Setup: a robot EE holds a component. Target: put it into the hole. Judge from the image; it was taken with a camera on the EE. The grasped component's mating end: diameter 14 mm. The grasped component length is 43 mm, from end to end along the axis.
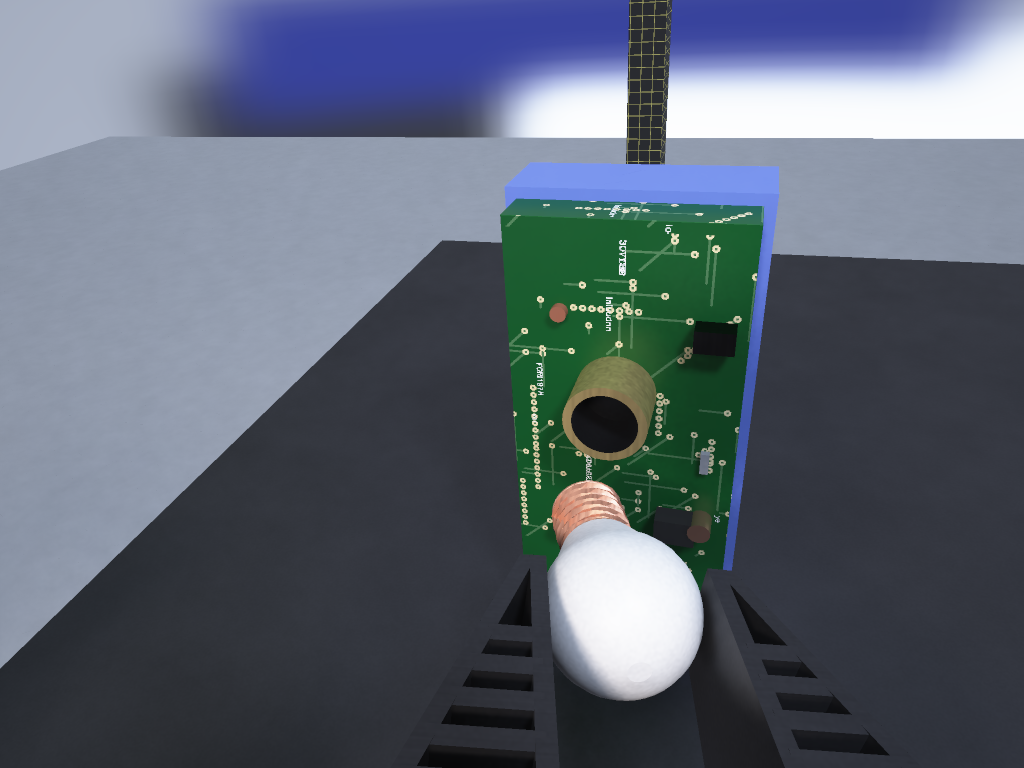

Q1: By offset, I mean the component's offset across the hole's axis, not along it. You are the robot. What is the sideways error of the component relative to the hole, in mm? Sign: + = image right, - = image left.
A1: +2.0 mm
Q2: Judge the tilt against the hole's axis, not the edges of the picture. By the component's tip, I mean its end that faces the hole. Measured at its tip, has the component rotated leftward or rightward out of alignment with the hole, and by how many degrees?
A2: Leftward, 20°
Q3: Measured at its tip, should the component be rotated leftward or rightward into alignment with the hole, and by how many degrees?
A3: Rightward, 20°
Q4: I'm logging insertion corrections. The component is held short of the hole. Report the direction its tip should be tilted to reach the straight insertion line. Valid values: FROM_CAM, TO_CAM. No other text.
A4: TO_CAM
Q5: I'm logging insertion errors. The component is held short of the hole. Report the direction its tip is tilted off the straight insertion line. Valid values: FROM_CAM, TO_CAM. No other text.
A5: FROM_CAM
